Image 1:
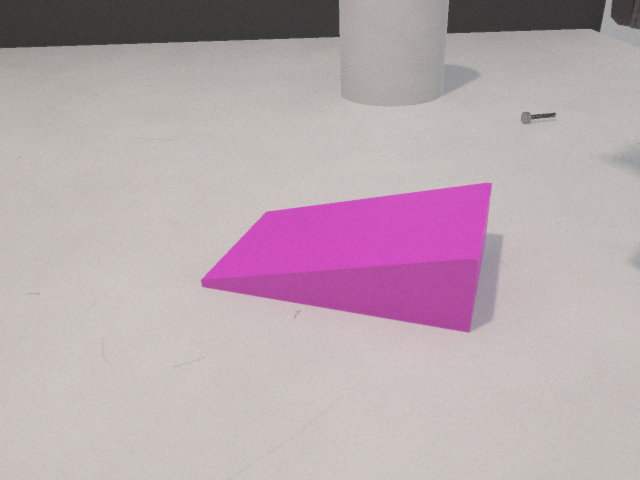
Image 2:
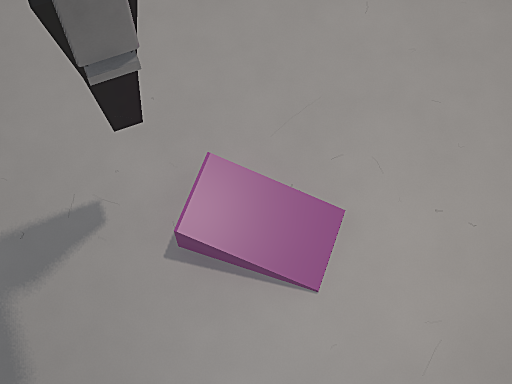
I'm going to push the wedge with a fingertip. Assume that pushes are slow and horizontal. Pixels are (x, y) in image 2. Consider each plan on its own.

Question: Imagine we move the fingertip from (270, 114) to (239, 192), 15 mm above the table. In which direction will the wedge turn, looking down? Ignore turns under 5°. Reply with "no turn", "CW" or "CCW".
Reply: CCW

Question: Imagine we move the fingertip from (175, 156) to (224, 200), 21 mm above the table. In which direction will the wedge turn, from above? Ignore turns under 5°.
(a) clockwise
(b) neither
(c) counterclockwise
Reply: b

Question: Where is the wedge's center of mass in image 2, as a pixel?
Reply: (243, 217)

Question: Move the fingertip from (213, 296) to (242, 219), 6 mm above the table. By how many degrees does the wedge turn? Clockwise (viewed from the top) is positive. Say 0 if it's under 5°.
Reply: 0

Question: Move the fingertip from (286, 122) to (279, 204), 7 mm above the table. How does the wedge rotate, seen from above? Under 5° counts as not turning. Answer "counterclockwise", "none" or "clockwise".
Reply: clockwise

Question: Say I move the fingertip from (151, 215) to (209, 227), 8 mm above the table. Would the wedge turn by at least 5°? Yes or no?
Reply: Yes

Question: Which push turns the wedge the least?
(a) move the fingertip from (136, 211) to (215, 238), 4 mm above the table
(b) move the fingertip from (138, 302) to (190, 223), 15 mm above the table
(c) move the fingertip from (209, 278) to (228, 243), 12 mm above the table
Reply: (c)
